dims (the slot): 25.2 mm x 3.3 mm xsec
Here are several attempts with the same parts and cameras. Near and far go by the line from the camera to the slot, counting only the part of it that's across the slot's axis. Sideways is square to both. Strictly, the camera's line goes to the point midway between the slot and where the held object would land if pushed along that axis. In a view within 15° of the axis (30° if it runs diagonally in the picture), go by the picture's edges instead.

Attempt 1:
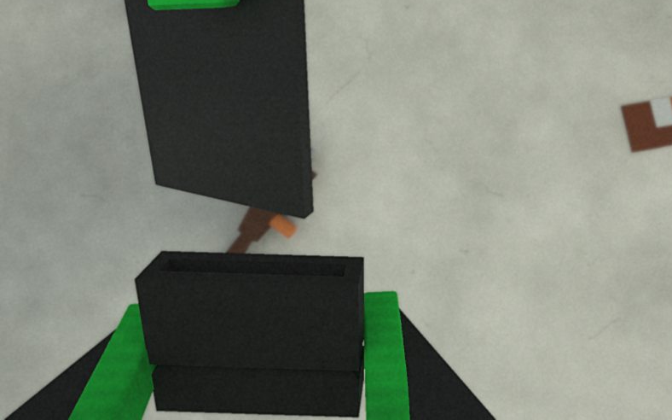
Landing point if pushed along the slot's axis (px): (237, 267)
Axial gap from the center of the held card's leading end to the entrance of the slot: 0.0103 m

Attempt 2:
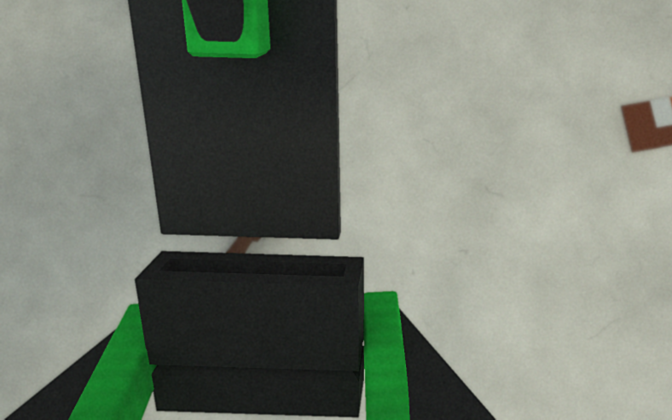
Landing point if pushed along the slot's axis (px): (254, 267)
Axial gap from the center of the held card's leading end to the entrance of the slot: 0.0051 m

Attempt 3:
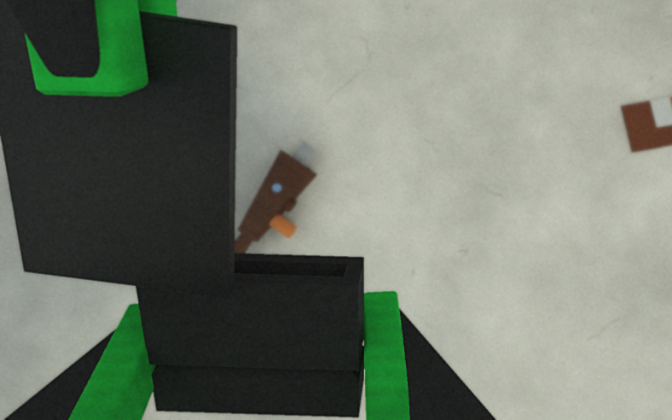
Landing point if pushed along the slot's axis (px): (135, 304)
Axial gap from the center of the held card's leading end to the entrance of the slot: 0.0032 m

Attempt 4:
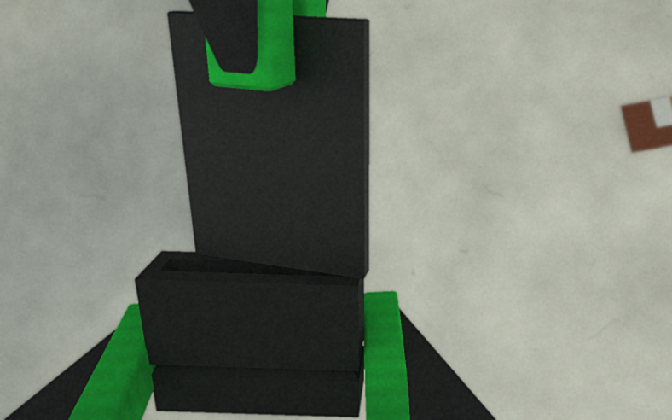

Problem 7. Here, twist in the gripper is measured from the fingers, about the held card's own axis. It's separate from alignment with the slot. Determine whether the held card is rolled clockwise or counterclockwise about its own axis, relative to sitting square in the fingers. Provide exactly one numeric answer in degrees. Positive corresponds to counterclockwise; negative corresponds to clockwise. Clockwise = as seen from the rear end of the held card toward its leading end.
+4.8
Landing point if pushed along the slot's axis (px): (281, 277)
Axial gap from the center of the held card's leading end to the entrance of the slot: 0.0022 m

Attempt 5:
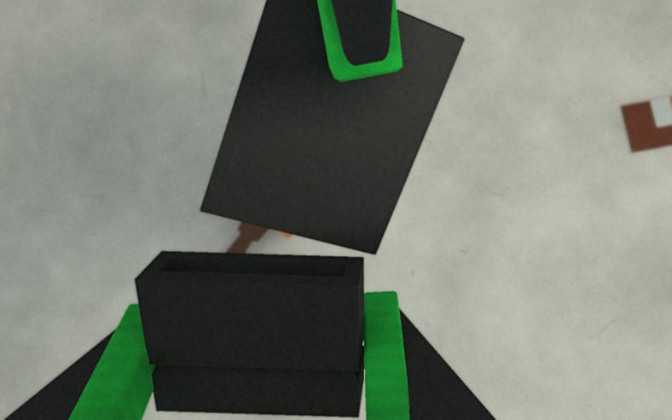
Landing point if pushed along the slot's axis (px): (294, 270)
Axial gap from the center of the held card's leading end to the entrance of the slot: 0.0060 m

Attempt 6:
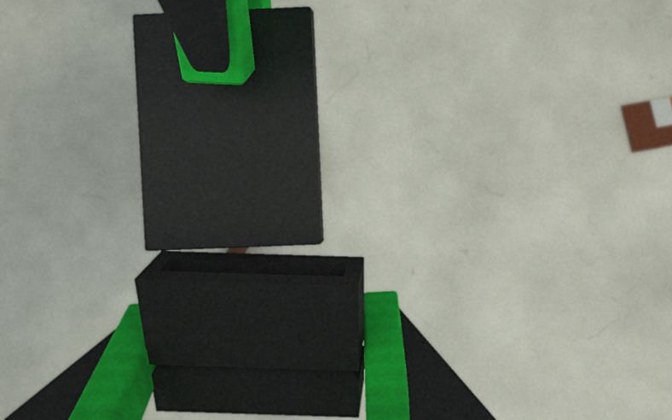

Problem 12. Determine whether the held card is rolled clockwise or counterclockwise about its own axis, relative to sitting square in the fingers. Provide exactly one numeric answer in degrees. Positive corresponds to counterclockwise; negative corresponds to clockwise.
+1.8
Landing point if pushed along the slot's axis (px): (237, 267)
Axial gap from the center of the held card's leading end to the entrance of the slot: 0.0032 m

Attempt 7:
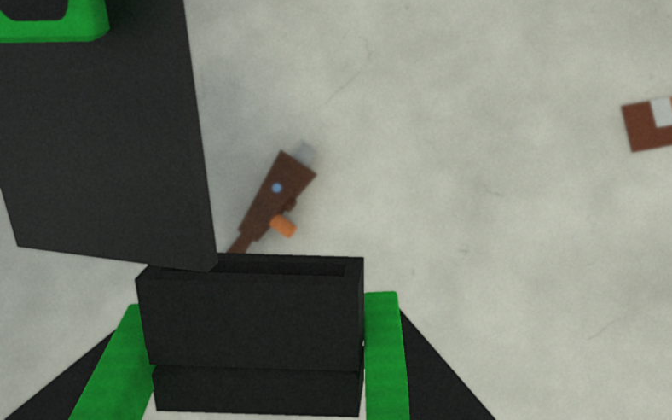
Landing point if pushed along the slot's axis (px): (127, 317)
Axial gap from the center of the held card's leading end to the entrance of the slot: 0.0082 m

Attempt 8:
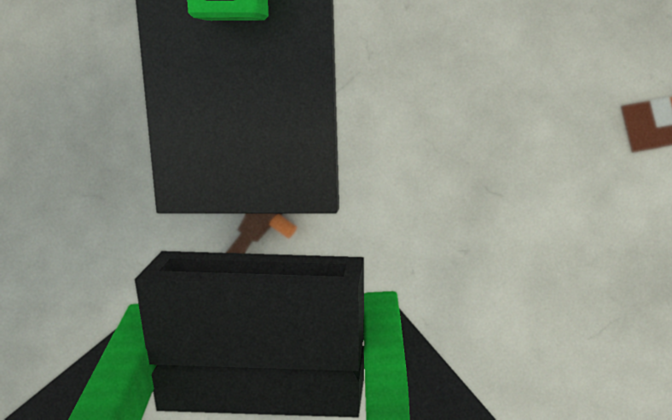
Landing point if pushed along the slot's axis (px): (253, 267)
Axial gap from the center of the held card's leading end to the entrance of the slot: 0.0085 m
